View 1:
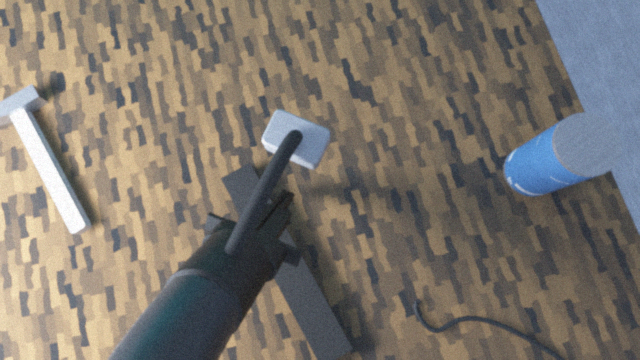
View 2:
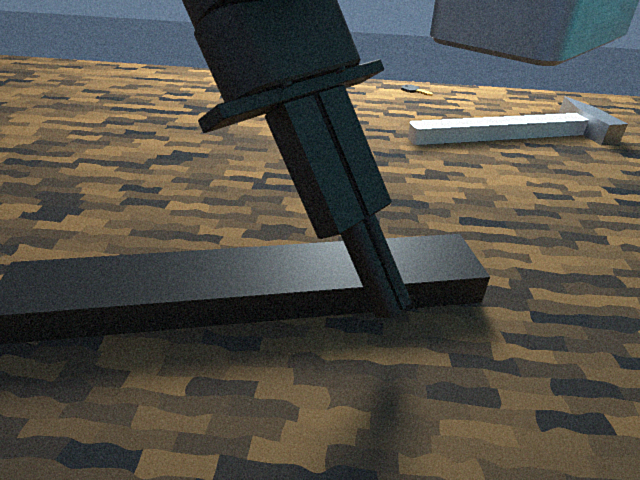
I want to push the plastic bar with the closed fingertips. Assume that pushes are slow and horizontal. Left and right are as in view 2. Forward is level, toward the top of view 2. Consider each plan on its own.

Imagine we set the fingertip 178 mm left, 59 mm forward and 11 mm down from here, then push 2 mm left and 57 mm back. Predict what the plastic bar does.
It slides, and turns counterclockwise by about 15° (seen from above).

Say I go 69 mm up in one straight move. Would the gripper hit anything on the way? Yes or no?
No

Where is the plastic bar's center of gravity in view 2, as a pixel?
(254, 282)

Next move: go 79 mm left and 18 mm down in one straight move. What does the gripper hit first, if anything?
The plastic bar

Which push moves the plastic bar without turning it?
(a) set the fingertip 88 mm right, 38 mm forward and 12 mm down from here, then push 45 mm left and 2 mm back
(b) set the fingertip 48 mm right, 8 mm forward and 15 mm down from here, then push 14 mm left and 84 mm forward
(a)

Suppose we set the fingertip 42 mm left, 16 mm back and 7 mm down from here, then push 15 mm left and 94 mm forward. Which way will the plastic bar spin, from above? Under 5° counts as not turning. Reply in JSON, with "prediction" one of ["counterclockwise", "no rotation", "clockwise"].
{"prediction": "counterclockwise"}

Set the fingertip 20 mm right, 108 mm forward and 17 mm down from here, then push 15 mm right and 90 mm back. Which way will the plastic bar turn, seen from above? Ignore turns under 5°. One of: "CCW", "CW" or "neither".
CW

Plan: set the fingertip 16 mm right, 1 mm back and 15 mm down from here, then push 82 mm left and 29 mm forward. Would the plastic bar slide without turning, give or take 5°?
No.

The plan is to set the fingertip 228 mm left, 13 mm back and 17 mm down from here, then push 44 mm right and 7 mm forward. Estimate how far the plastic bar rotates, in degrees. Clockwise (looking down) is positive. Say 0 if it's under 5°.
0

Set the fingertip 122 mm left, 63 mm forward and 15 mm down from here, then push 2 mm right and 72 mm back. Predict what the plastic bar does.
It slides, and turns counterclockwise by about 25° (seen from above).

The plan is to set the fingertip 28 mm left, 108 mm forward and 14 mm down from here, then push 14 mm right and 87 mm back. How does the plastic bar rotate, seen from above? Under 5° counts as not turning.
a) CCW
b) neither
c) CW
c

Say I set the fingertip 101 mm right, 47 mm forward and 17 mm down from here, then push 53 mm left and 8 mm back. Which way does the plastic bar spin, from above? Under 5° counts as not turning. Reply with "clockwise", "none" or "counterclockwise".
none

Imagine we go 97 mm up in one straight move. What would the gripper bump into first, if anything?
Nothing
